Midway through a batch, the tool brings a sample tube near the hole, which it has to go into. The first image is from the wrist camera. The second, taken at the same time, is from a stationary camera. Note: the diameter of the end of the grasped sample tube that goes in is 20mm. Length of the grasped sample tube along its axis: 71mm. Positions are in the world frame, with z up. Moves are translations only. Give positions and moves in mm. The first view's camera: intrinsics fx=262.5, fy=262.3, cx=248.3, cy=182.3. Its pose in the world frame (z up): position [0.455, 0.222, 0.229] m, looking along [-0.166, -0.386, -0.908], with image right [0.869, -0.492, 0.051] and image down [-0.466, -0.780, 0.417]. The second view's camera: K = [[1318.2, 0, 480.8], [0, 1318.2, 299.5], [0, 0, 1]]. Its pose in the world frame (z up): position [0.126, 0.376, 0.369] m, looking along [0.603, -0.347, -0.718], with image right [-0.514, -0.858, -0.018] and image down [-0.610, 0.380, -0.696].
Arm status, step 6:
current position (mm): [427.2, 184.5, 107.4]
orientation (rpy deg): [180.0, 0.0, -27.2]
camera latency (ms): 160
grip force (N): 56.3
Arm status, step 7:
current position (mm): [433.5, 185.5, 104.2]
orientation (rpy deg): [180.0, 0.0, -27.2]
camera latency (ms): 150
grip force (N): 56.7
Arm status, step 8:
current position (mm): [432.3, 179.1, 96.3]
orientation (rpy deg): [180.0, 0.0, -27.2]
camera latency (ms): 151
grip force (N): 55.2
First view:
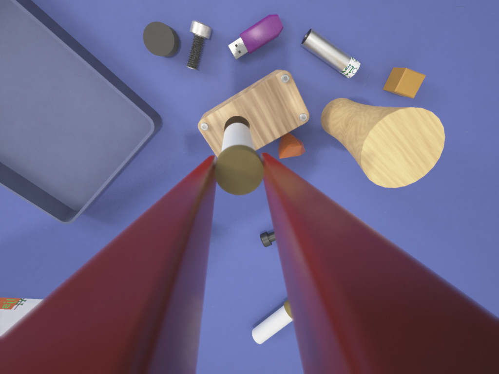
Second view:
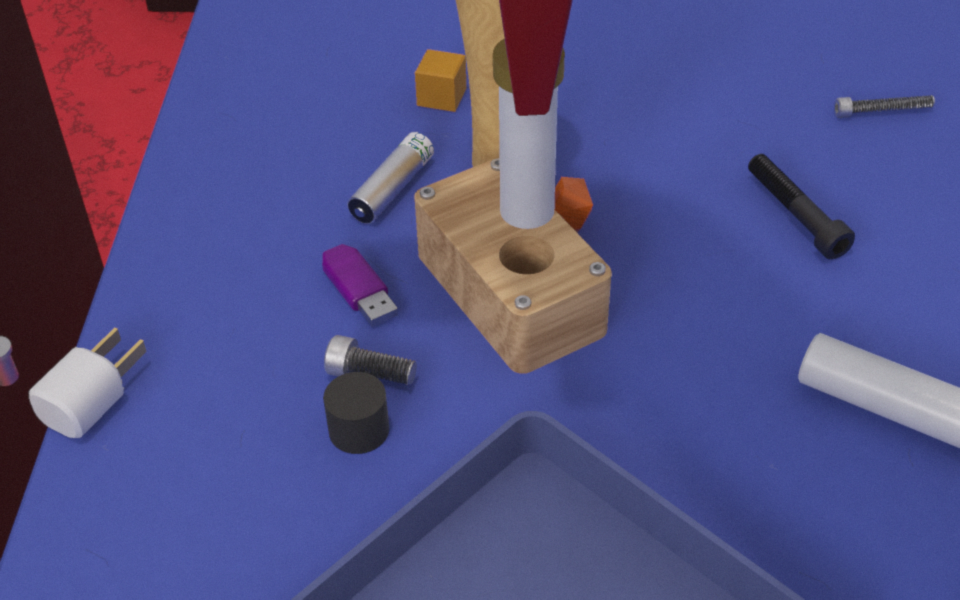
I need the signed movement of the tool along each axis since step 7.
[-1.2, -6.4, -7.9]
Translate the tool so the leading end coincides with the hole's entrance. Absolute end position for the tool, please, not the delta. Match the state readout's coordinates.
[432.3, 179.1, 74.3]
